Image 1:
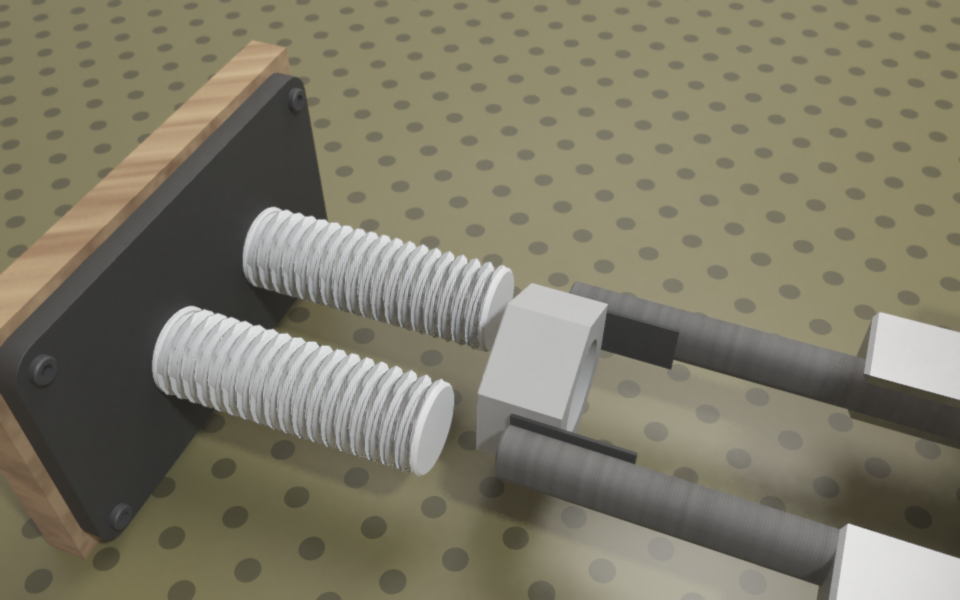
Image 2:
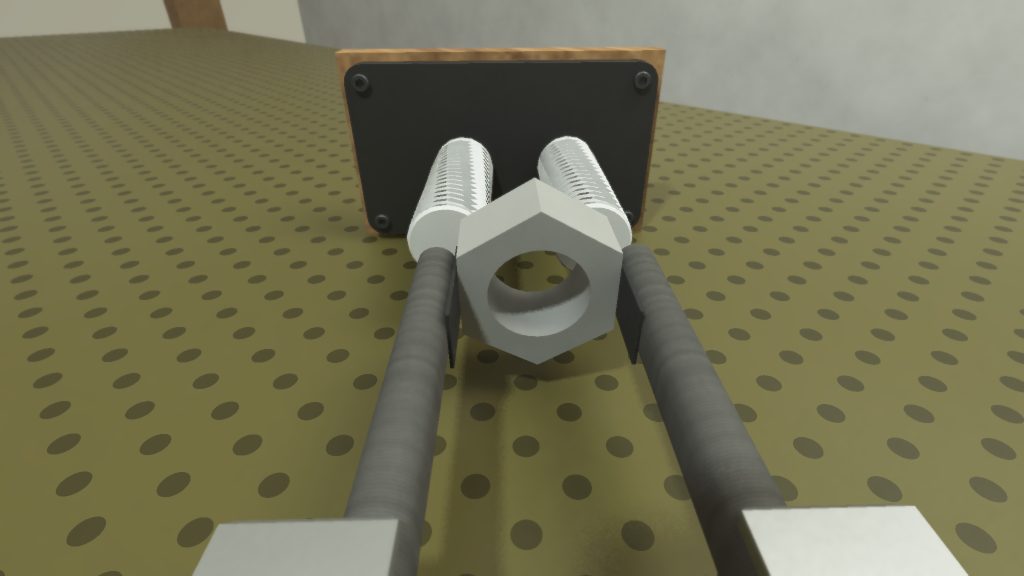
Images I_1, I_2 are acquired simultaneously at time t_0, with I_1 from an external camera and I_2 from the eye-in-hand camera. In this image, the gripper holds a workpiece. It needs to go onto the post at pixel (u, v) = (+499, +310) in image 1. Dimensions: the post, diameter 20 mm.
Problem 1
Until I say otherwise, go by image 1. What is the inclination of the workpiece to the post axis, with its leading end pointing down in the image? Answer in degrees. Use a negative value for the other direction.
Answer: -1
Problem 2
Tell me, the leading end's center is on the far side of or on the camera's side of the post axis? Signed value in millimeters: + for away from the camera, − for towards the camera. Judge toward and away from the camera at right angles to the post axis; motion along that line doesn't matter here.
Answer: -10.0
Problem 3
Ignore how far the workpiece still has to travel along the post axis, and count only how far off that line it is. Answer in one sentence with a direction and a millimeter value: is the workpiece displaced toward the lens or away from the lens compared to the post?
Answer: It is displaced 10.0 mm toward the lens.
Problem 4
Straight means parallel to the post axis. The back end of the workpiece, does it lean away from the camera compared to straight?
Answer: Yes
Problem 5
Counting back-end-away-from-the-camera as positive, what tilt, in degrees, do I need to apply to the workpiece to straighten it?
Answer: -2 degrees
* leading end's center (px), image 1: (503, 364)
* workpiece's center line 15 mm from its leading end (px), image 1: (572, 385)
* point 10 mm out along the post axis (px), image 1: (542, 322)
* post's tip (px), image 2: (592, 242)
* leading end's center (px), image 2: (533, 254)
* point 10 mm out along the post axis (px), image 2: (599, 262)
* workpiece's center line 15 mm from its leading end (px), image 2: (538, 290)
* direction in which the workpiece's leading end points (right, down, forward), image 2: [-0.04, -0.55, 0.83]
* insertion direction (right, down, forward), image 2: [-0.03, -0.52, 0.85]
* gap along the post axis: 6.6 mm
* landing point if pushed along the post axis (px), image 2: (531, 241)
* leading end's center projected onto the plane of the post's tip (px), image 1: (474, 356)
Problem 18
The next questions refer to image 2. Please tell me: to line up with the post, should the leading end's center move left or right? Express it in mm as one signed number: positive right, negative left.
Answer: +14.2
